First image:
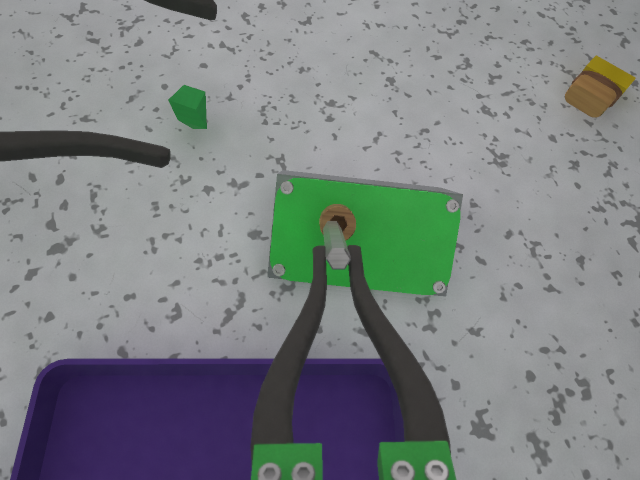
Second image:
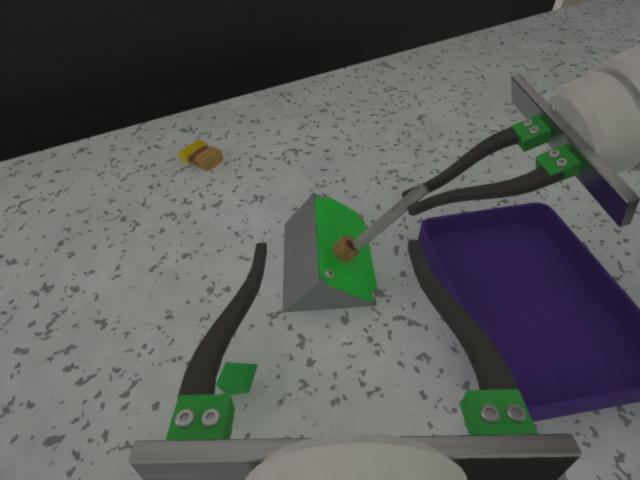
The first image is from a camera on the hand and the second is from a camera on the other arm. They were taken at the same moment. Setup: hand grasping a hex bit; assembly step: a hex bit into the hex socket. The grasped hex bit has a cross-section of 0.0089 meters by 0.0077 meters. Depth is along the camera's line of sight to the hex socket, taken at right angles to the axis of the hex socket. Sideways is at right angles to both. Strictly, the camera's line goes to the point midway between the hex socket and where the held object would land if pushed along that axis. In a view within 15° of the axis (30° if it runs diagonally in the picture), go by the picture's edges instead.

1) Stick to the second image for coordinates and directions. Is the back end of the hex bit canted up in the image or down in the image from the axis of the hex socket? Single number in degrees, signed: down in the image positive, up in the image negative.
0
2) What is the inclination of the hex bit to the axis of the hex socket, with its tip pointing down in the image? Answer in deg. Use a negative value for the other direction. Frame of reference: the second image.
0
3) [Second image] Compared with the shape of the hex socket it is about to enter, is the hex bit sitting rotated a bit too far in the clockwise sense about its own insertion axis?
No
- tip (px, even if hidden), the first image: [332, 228]
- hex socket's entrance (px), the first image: [338, 224]
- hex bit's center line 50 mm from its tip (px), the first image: [336, 249]
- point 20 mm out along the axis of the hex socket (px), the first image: [340, 231]
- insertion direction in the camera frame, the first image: [0.00, -0.19, 0.98]
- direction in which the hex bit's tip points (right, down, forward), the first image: [0.00, -0.19, 0.98]
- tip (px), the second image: [356, 245]
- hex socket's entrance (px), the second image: [351, 244]
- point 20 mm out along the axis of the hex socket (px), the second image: [368, 229]
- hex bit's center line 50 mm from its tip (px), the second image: [404, 204]
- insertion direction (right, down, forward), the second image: [-0.60, 0.57, 0.56]
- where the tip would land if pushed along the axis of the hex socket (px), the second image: [353, 248]
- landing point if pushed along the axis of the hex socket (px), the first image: [331, 227]
